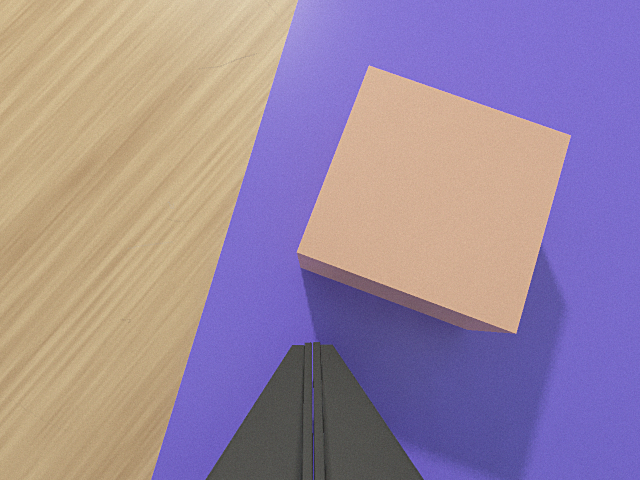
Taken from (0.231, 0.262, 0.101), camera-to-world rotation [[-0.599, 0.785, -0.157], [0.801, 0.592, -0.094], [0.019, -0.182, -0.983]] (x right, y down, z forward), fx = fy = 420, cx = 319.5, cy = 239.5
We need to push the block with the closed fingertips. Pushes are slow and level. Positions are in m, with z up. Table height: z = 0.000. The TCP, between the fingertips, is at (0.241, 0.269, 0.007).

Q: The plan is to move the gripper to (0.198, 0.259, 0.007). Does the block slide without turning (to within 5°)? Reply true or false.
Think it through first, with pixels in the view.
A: The push goes from (312, 375) to (389, 190).
In the view, it goes mostly up.
The center of mass is at (422, 208). Projected to the push's height, it's at (416, 213).
The push's line passes left of the center of mass.
Pushing up, left of the center of mass, turns it clockwise.
Answer: false
